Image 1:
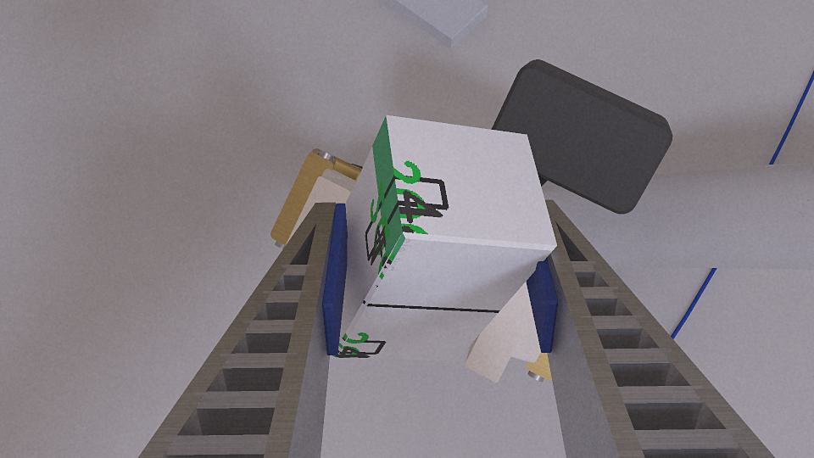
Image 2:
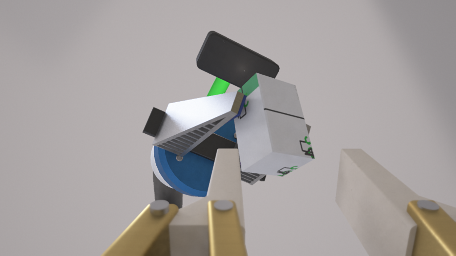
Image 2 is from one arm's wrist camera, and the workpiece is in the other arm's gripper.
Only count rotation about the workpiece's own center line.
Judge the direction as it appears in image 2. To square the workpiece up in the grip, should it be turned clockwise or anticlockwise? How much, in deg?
Clockwise, 19 degrees

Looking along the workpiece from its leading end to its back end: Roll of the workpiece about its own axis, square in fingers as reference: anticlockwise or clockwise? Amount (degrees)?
Anticlockwise, 19 degrees
